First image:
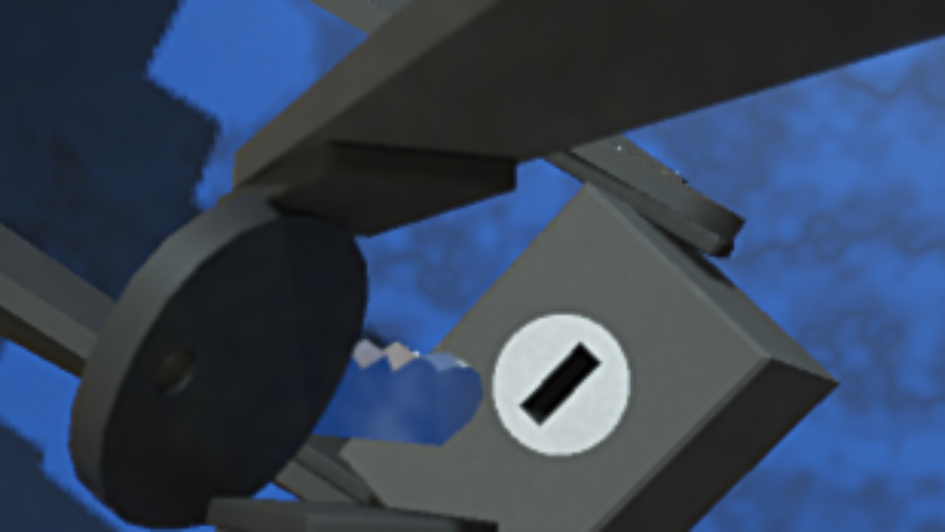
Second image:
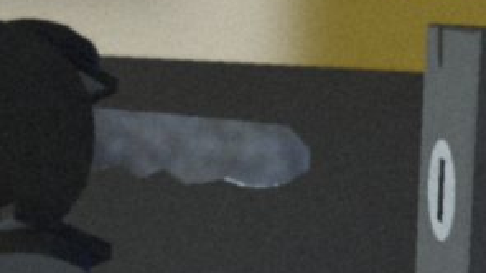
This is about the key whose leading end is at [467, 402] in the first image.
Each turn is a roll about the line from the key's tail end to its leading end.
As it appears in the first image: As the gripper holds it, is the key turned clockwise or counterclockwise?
clockwise
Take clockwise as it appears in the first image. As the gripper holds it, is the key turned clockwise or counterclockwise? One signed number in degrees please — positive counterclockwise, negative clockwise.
-28
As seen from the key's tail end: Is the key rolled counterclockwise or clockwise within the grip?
clockwise
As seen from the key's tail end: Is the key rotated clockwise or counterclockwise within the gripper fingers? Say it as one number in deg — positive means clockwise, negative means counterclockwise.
28
